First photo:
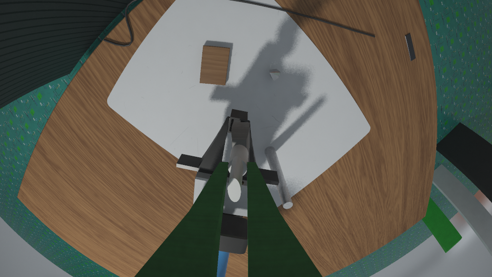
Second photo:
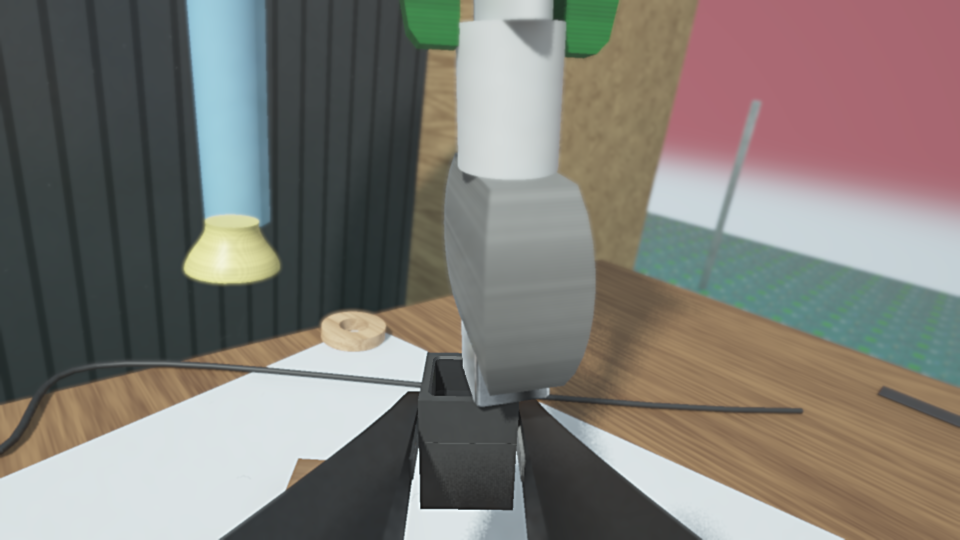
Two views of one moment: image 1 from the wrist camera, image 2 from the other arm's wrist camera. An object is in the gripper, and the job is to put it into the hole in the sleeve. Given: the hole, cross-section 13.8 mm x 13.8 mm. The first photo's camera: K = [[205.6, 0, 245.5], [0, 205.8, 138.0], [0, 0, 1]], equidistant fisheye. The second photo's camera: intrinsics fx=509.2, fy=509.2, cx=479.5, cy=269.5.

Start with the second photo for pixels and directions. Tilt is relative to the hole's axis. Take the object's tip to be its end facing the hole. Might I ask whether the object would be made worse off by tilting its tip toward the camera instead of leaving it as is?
No

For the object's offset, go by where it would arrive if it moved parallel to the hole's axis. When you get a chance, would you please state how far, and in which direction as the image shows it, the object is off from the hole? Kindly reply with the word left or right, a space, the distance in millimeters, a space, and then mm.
right 7 mm

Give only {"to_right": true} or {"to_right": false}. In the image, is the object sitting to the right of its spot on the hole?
{"to_right": true}

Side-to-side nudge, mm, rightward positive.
-7 mm

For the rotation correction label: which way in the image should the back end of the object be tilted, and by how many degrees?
Right, 2°

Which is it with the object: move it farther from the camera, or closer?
Move it farther from the camera, 3 mm.

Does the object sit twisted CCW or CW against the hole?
It sits twisted 12° CCW.

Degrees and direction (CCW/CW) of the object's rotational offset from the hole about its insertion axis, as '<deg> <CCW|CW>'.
12 CCW
